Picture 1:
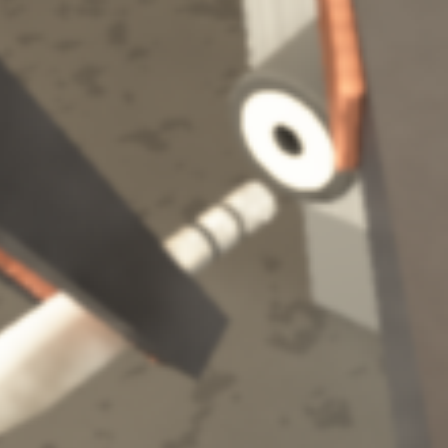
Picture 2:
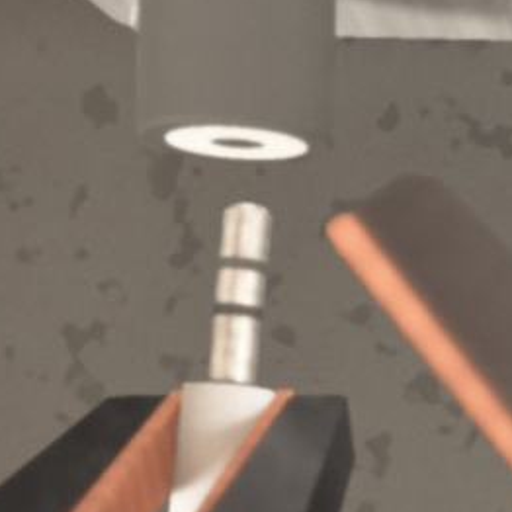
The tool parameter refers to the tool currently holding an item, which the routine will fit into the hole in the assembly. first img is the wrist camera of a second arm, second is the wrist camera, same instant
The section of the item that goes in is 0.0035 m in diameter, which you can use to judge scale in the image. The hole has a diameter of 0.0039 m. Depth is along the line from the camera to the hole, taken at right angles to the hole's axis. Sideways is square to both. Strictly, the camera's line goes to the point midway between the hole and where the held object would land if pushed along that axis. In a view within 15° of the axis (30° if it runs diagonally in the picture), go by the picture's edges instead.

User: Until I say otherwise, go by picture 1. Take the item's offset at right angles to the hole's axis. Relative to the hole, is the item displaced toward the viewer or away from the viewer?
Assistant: Away from the viewer
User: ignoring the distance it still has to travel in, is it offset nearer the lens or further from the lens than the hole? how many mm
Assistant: further from the lens, 3 mm
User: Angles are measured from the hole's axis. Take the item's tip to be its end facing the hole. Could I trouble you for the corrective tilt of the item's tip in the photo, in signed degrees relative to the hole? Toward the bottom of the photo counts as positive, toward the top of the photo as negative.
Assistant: -6°
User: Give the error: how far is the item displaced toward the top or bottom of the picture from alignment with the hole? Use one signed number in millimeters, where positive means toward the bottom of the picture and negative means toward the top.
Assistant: +2 mm
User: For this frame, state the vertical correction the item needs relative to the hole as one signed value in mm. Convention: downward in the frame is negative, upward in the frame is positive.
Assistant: +2 mm
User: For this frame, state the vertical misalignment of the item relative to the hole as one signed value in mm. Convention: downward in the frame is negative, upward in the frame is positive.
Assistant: -2 mm
